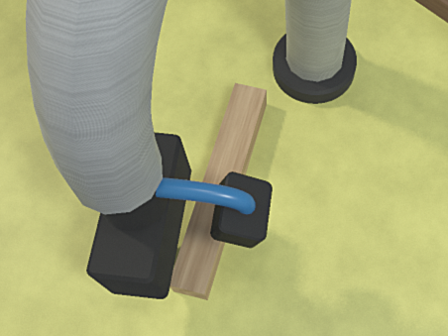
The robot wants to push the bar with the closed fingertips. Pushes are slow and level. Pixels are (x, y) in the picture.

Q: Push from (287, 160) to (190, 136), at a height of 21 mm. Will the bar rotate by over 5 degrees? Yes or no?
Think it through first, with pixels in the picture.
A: In the picture, it goes mostly left.
The center of mass is at (222, 186).
The push's line passes above the center of mass.
Pushing left, above the center of mass, turns it counterclockwise.
Answer: Yes
